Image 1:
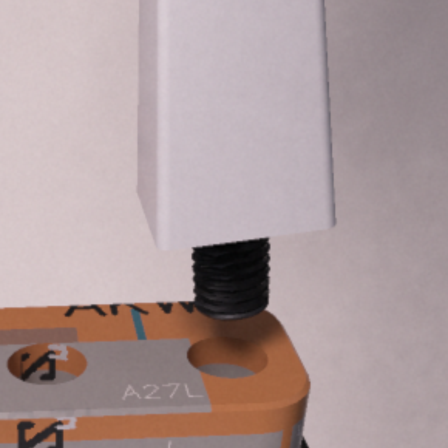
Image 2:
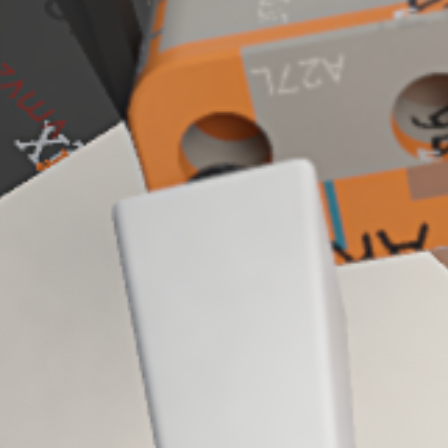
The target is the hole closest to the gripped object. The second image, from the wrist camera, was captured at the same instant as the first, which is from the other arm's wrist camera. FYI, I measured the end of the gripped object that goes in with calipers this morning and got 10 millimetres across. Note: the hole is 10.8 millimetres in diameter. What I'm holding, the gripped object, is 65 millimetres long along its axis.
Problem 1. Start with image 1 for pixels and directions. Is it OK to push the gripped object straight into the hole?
No. Swing the gripped object's tail end 6.3° to the right, pivoting on its leading end. Shift the gripped object 2 mm nearer to the camera. Then slide it straight in.
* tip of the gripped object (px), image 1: (231, 304)
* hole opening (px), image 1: (227, 356)
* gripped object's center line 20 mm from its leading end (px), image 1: (228, 156)
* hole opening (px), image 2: (225, 155)
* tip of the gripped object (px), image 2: (223, 201)
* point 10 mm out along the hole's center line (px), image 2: (221, 200)
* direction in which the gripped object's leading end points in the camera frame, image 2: [-0.10, -0.62, 0.78]
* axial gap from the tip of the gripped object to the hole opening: 7 mm
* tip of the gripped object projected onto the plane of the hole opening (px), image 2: (226, 169)
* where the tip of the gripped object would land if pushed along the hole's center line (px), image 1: (226, 350)
